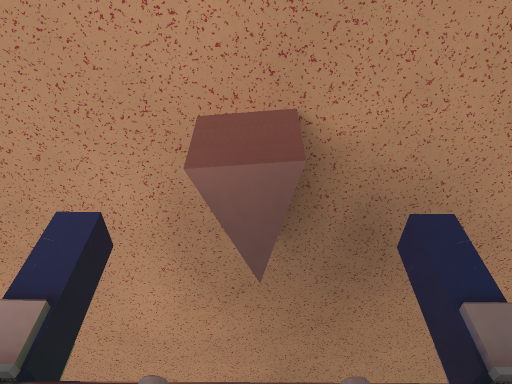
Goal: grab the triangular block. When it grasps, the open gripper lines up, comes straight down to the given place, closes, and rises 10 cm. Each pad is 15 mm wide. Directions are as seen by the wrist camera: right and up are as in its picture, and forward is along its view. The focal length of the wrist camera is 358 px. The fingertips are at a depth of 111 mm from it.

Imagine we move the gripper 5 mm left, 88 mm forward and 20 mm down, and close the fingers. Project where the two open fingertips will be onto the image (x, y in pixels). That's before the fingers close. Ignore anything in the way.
[165, 247] and [328, 248]

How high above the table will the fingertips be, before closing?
15 mm

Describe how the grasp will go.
It's held firmly, and lifts cleanly.
